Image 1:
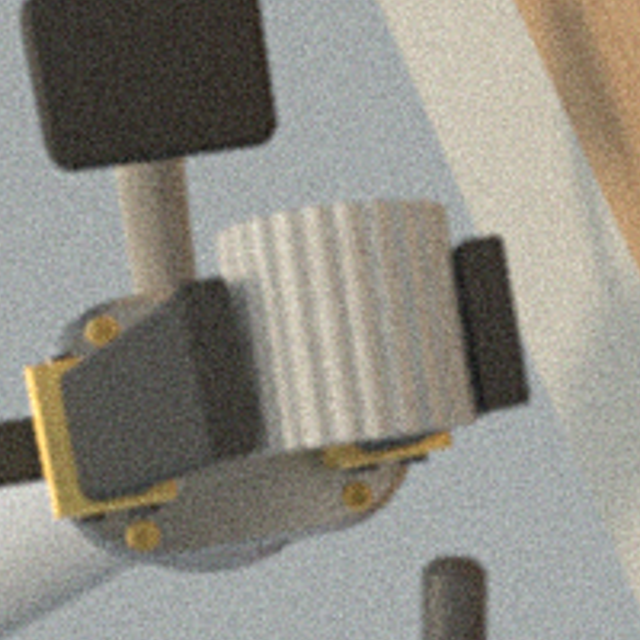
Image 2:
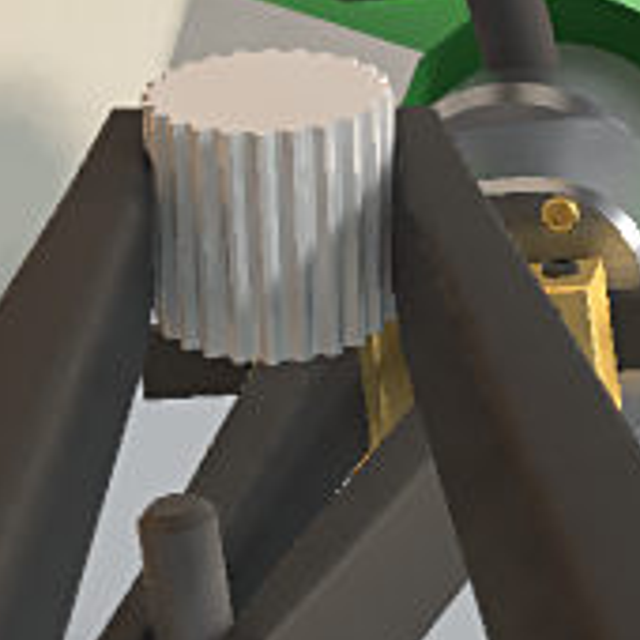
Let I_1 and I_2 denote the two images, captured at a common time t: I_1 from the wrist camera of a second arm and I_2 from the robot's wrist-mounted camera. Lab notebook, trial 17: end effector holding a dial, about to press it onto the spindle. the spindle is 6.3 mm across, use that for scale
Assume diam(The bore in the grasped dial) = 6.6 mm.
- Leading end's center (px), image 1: [363, 439]
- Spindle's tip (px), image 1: [453, 559]
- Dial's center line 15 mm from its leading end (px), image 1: [337, 265]
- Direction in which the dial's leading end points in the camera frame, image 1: [0.14, 0.99, 0.06]
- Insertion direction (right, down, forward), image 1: [0.01, 0.98, 0.18]
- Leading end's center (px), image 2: [275, 305]
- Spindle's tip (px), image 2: [174, 504]
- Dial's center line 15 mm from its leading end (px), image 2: [268, 133]
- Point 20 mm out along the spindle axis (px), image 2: [135, 258]
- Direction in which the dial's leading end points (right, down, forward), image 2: [0.04, 0.96, 0.27]
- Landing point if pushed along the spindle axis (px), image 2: [297, 450]
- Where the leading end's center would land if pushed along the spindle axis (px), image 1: [366, 580]

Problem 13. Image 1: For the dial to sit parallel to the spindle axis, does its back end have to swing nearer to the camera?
Yes

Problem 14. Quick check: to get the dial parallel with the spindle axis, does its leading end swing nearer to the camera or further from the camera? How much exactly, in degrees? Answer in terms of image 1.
Further, 7°

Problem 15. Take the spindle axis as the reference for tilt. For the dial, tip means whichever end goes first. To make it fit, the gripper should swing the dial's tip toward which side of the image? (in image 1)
Left

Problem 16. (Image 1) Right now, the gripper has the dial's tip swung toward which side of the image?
Right

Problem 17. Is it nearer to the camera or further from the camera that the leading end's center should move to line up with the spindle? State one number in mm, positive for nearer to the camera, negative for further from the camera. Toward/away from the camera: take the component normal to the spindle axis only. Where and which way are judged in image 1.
-9.3

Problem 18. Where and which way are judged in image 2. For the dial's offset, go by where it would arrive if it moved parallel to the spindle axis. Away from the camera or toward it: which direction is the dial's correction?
Toward the camera.

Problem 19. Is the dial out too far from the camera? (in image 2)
Yes
